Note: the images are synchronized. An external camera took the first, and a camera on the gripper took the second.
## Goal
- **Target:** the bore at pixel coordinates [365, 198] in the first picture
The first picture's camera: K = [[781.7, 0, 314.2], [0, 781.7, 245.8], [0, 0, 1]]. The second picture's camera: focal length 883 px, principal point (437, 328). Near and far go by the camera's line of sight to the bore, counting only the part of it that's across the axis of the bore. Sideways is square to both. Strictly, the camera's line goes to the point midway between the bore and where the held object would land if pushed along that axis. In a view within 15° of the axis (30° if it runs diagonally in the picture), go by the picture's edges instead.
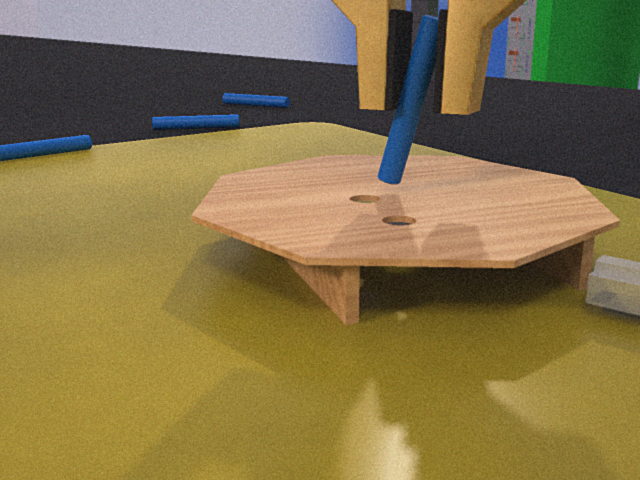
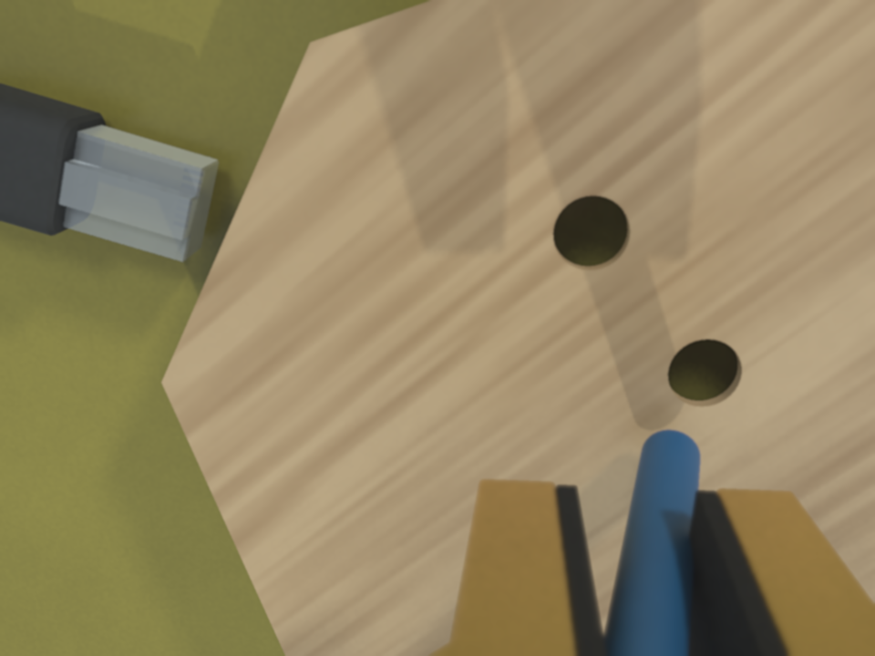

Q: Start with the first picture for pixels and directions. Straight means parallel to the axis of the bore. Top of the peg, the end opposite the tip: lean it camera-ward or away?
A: Away

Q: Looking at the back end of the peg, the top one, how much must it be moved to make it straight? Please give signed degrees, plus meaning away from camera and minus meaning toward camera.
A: +4°

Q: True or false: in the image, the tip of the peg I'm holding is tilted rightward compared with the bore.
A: False

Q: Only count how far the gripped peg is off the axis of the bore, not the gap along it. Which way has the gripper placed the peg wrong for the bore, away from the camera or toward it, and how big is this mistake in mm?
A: Away from the camera, 7.2 mm.

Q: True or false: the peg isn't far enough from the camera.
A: False

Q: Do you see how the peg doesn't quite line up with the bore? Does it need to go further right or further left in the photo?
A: It needs to go further left.

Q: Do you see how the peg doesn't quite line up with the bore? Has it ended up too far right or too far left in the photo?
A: It's ended up too far right.
